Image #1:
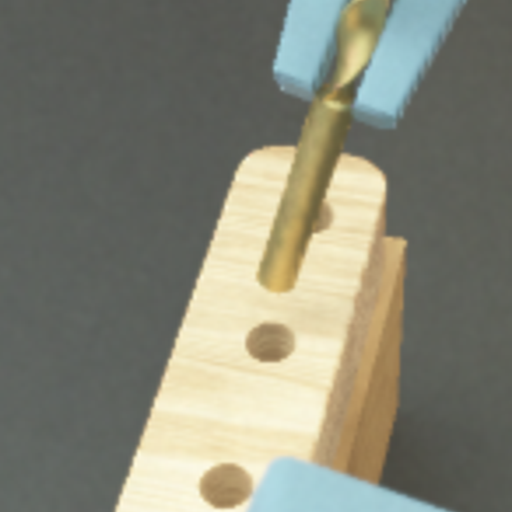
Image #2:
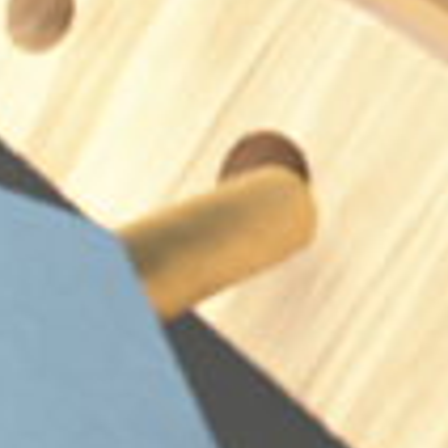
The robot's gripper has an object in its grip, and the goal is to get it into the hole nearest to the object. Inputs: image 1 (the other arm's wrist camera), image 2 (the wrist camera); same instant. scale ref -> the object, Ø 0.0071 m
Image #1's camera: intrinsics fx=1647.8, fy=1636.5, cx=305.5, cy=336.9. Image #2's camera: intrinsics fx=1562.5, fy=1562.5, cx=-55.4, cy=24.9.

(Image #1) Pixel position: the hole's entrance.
[270, 342]
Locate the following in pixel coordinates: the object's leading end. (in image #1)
[274, 282]
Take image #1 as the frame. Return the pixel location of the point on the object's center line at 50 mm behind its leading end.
[354, 45]
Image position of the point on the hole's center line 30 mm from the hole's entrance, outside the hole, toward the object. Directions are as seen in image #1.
[265, 229]
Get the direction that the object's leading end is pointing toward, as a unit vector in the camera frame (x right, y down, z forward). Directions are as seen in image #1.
[-0.26, 0.72, 0.65]
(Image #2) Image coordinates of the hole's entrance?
[262, 182]
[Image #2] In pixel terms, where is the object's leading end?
[279, 210]
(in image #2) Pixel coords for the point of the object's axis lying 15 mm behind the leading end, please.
[185, 253]
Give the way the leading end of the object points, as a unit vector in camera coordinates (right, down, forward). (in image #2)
[0.61, -0.11, 0.79]
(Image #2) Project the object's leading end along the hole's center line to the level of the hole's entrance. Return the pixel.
[329, 222]
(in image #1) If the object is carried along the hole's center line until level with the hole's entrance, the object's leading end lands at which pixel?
[276, 310]
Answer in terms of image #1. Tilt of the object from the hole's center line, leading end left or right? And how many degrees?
Left, 16°
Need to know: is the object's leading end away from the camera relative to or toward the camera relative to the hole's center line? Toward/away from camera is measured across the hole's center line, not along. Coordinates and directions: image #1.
Away
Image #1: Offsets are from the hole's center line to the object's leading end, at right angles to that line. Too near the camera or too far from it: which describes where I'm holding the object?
Too far from it.
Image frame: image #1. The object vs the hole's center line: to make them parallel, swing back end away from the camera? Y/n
No
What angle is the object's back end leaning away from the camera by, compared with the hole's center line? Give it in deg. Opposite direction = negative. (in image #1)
10
